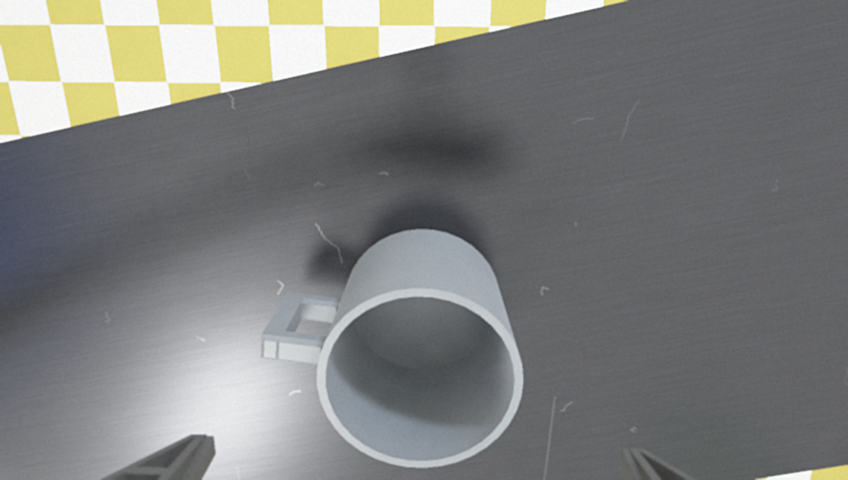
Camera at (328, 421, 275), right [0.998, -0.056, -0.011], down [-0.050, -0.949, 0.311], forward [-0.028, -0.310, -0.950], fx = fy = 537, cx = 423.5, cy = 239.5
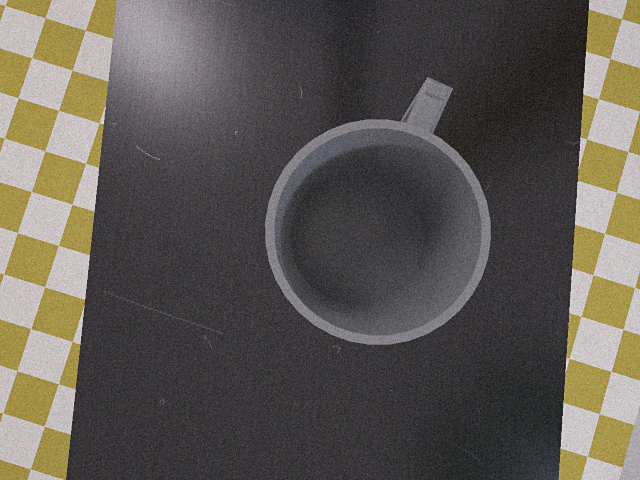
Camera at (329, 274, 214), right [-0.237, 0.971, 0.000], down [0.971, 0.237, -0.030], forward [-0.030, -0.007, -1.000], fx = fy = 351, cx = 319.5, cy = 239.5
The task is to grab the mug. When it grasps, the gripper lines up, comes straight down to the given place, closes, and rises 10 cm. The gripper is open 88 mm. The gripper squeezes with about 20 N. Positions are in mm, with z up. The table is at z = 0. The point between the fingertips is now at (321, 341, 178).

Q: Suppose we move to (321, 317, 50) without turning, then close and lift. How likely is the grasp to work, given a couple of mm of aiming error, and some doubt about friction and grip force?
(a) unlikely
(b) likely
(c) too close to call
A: c

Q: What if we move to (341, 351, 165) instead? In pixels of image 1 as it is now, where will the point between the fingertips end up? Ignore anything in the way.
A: (501, 376)

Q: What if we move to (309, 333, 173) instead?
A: (367, 464)

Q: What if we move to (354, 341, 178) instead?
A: (568, 445)
